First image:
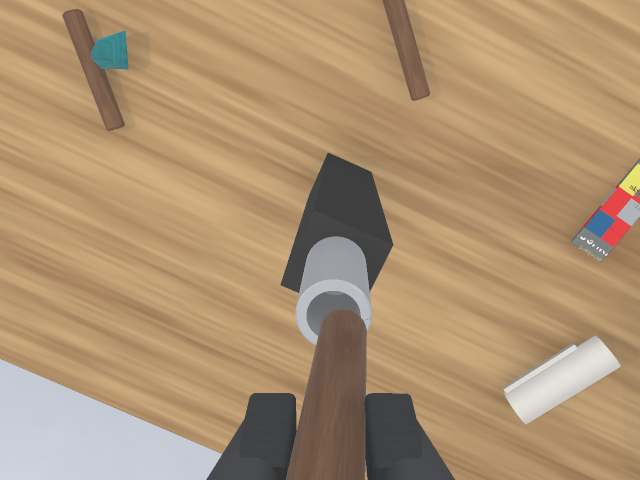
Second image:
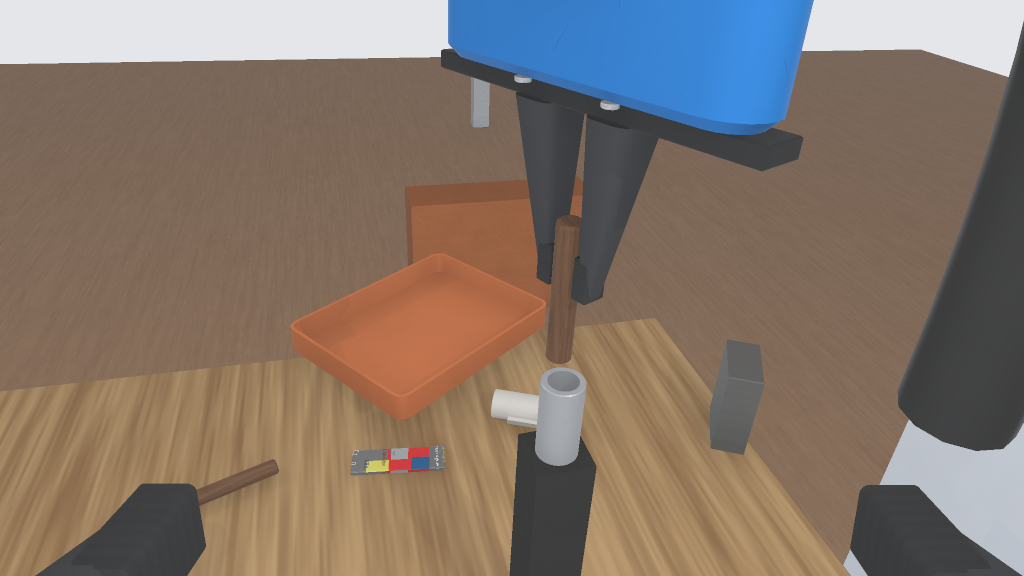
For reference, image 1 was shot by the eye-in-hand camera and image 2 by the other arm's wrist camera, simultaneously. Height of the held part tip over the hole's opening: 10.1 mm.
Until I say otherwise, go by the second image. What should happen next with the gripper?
Tilt the held part's rear end 4° to the far side, pivoting on its tip. Move the held part 2.7 mm right. Then guide it straight in.
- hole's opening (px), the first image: [333, 316]
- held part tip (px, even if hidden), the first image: [343, 330]
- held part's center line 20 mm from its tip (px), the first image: [337, 379]
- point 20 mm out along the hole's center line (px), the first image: [331, 362]
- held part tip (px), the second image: [558, 357]
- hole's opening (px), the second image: [563, 381]
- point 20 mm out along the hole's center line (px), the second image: [568, 335]
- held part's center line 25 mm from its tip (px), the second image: [563, 299]
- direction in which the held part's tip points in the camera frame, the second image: [-0.03, 0.82, 0.57]
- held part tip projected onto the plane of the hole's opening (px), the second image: [556, 379]
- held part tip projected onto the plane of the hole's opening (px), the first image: [343, 309]
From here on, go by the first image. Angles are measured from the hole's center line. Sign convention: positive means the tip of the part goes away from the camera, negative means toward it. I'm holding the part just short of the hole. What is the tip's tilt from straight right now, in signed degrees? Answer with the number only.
3
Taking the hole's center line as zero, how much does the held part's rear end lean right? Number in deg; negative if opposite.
-3
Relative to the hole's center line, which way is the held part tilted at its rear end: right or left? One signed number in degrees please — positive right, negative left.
-3
